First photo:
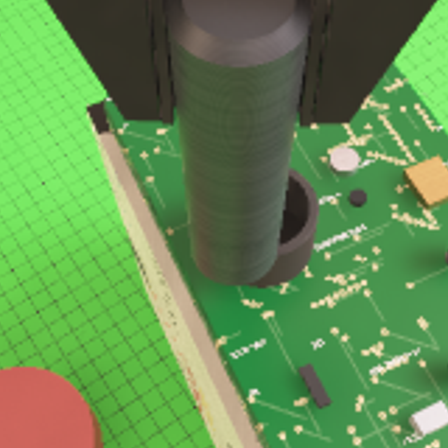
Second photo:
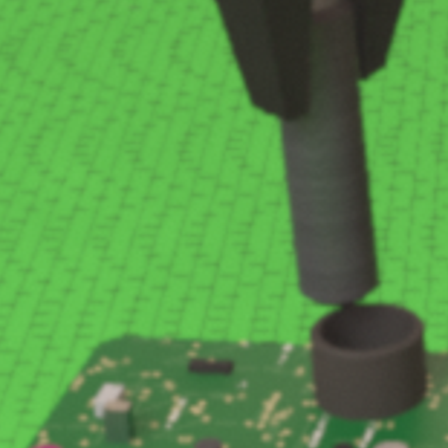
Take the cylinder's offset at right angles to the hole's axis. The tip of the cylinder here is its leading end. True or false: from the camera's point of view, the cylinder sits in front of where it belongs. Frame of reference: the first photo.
True
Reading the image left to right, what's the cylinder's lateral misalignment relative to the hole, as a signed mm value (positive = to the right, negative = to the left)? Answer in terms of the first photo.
-6 mm
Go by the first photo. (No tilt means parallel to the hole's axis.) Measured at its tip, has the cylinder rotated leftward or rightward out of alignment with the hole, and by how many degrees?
Leftward, 2°
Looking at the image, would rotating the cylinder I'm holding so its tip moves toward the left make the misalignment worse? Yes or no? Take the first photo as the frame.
Yes
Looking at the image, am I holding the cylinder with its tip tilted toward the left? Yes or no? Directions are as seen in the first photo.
Yes
